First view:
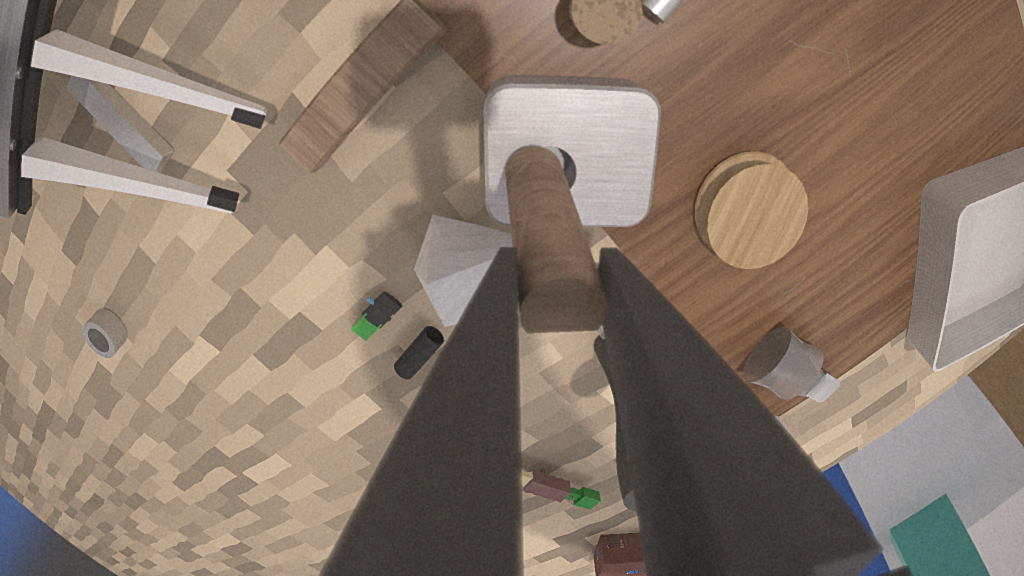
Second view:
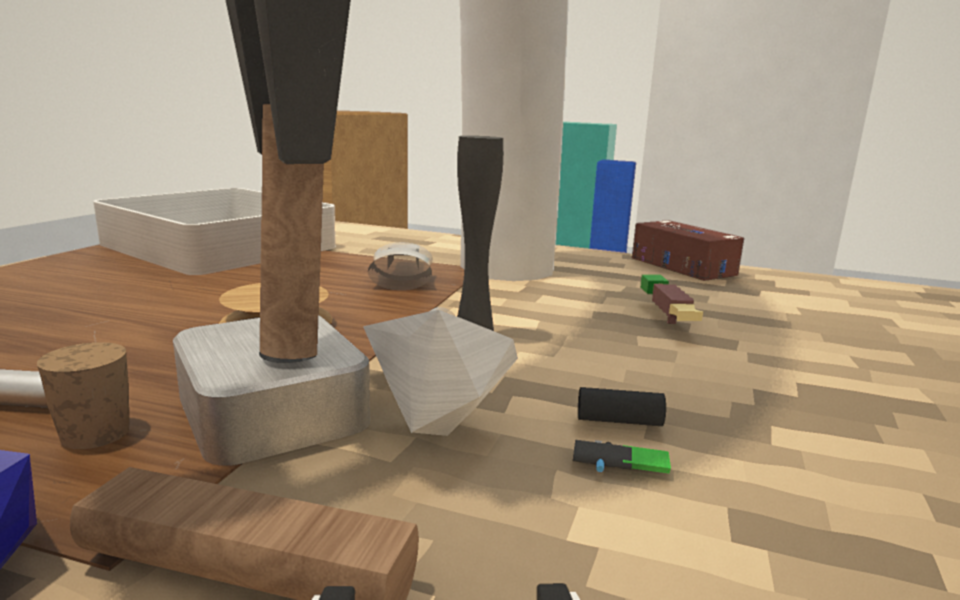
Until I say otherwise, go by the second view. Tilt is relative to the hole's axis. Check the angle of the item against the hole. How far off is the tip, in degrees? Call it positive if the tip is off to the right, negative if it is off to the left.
-4°
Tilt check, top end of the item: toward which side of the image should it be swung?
Left
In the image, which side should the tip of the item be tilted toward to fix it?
Right
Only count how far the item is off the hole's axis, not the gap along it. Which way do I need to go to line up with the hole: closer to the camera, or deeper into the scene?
Deeper into the scene.
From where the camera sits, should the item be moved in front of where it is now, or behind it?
behind
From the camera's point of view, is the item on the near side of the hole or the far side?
The near side.
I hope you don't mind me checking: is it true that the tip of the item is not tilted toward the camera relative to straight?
No
